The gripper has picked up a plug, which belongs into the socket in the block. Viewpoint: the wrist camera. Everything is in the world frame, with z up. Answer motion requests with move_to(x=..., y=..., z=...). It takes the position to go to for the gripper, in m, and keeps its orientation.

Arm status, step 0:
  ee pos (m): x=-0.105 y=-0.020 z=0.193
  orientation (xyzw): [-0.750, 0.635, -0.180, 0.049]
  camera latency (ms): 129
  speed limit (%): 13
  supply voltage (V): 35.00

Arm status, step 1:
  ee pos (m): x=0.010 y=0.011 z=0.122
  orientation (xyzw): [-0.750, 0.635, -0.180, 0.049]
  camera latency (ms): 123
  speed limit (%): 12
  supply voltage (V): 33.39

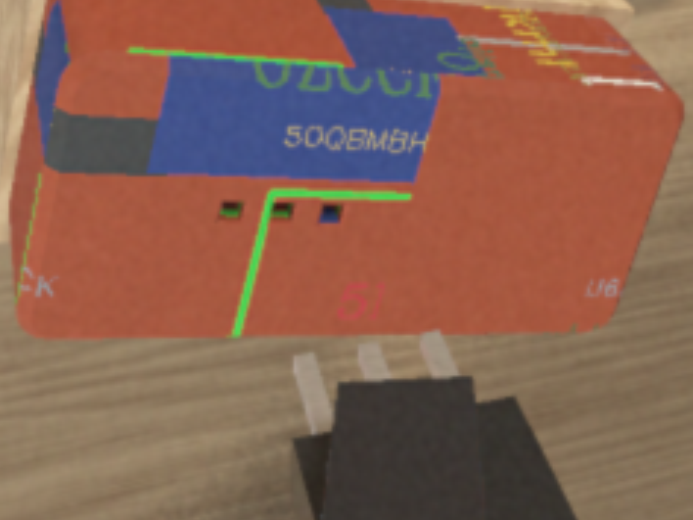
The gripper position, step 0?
x=-0.105 y=-0.020 z=0.193
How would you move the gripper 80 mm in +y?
move_to(x=0.010, y=0.091, z=0.122)
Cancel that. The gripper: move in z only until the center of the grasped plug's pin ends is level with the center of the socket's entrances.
move_to(x=0.010, y=0.011, z=0.096)
